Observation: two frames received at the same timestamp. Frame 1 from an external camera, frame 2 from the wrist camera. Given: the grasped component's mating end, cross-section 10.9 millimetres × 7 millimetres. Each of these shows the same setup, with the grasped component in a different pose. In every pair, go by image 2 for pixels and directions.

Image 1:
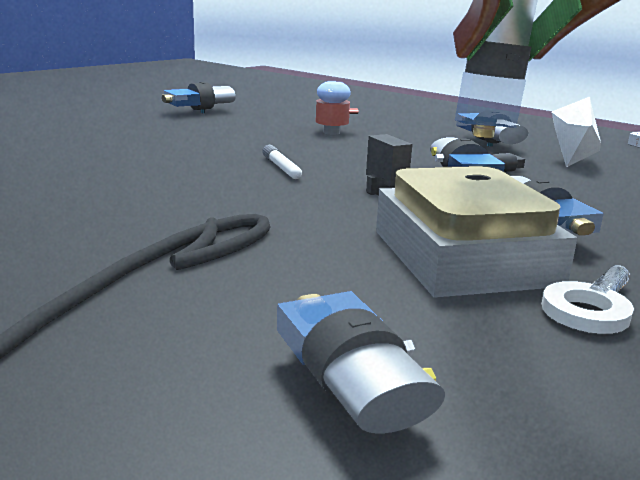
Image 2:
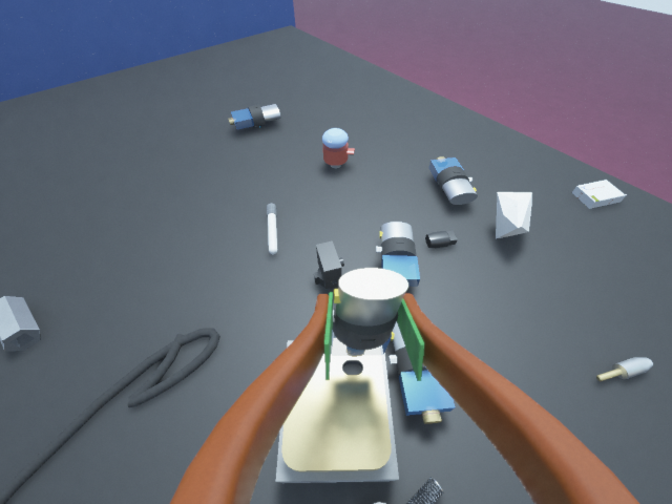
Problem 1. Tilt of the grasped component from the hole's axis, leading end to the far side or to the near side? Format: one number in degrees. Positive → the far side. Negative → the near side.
-3
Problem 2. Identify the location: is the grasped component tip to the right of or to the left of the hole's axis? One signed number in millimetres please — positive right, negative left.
+1
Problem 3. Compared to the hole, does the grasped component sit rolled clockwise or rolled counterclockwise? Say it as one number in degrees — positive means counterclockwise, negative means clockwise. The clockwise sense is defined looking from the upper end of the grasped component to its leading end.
+2
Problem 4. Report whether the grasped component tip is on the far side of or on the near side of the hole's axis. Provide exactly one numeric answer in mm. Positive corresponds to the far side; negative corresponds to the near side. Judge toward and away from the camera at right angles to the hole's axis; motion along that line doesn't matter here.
+3
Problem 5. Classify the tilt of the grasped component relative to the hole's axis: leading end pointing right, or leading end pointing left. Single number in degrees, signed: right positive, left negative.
-5
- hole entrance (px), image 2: (352, 367)
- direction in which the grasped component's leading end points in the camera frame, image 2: [-0.07, 0.66, 0.75]

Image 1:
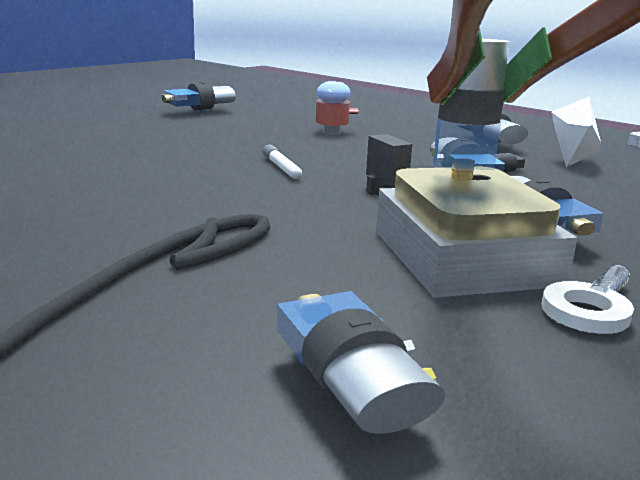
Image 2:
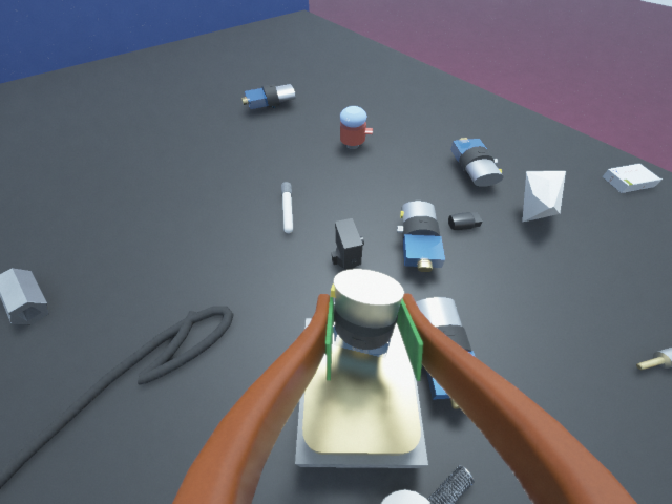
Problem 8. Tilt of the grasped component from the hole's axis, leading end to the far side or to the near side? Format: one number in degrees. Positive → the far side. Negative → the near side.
0
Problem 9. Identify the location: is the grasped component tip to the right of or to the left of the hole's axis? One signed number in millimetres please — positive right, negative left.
-9
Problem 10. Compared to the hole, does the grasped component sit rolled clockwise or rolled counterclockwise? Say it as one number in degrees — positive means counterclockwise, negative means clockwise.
-14
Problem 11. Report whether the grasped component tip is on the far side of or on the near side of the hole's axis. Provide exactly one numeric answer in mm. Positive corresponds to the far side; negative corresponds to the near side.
-2
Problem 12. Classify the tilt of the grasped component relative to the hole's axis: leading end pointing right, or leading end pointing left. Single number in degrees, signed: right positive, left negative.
0
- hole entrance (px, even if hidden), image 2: (377, 346)
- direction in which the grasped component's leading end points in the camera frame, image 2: [0.02, 0.61, 0.79]

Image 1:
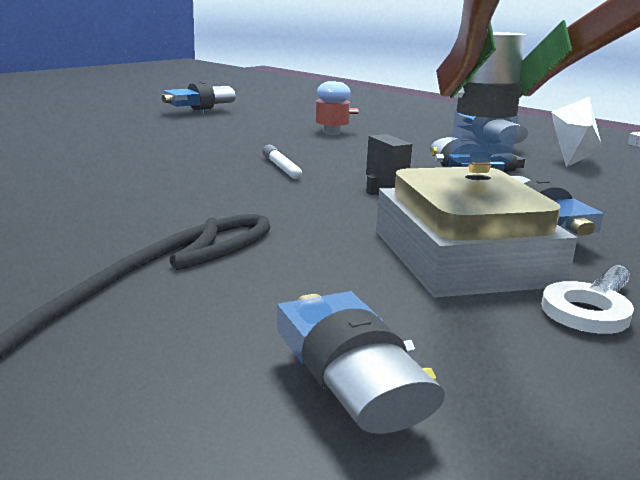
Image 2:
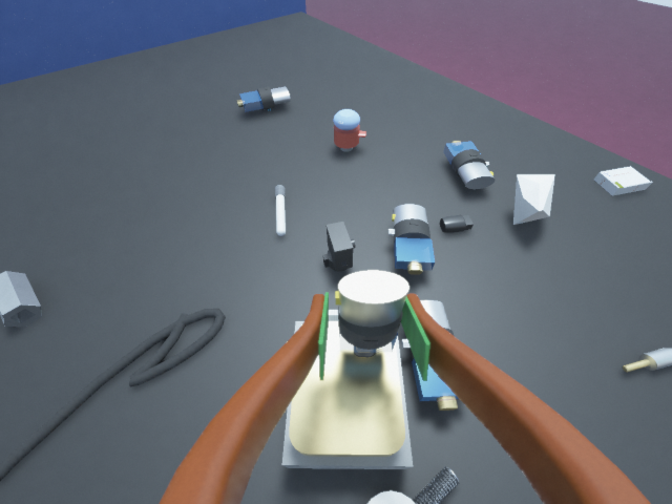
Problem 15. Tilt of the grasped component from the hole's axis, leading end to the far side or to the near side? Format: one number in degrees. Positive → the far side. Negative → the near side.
0
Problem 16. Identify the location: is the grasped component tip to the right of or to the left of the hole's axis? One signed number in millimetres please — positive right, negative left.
0
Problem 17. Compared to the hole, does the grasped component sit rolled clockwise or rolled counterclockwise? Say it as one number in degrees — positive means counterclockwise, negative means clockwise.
0
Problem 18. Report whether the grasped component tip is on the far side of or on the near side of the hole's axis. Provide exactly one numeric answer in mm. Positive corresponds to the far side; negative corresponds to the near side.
0
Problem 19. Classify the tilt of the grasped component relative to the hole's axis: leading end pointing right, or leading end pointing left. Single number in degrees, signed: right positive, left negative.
0
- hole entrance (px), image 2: (364, 349)
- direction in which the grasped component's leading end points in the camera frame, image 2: [0.02, 0.61, 0.79]

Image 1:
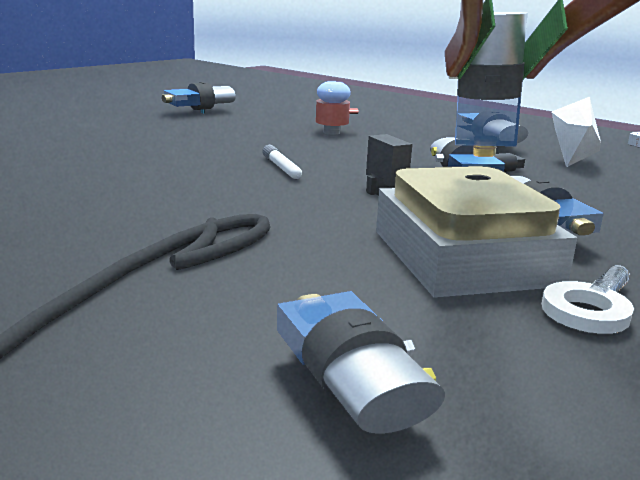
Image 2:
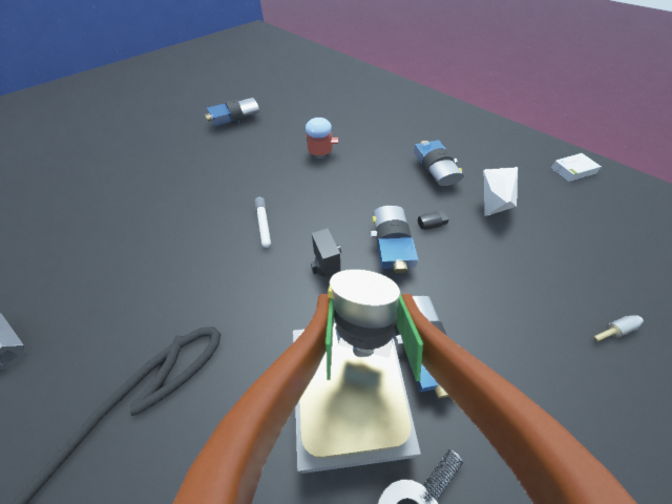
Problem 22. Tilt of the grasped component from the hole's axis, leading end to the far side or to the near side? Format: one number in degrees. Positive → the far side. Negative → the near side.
+1
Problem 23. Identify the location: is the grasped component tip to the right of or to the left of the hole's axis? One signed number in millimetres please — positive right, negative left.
+1
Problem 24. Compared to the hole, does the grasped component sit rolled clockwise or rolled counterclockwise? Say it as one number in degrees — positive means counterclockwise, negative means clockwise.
-23
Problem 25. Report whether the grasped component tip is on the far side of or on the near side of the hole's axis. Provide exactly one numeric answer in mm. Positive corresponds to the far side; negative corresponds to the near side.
-3
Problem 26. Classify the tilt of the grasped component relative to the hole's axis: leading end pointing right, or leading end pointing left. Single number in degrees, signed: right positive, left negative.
+4
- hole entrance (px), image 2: (363, 349)
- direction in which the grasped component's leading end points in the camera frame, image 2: [0.08, 0.61, 0.79]

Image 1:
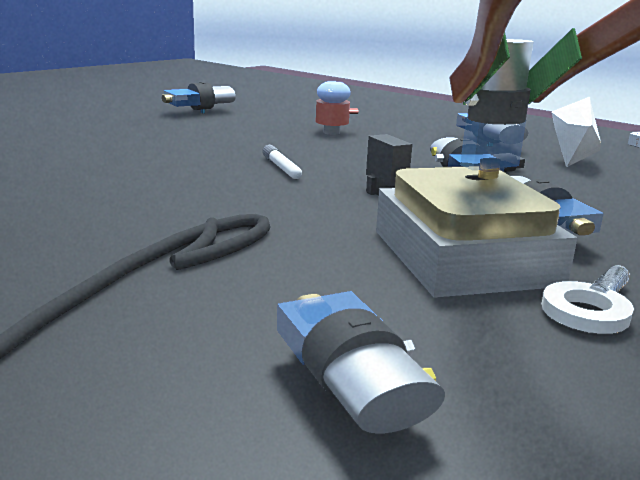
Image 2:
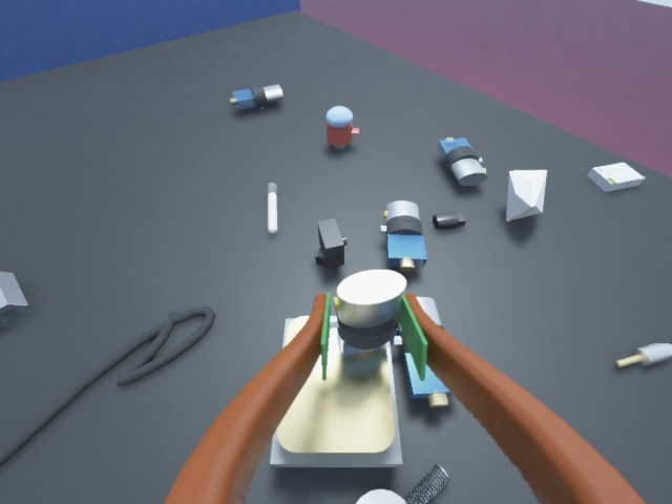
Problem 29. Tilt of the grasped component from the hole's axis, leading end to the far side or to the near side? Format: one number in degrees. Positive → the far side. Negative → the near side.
0
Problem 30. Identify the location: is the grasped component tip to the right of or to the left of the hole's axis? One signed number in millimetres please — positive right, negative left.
+5
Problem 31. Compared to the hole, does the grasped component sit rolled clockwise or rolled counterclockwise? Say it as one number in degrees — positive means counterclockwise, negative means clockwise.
+11
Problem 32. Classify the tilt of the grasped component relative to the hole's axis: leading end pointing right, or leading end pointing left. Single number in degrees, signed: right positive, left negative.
0
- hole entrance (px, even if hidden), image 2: (354, 346)
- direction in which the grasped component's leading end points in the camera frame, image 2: [0.02, 0.61, 0.79]
